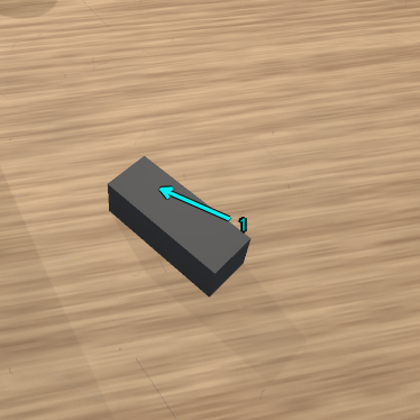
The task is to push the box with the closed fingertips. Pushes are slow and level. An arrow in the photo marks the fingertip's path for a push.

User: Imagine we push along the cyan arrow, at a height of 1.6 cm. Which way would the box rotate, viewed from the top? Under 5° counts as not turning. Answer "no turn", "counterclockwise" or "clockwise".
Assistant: counterclockwise
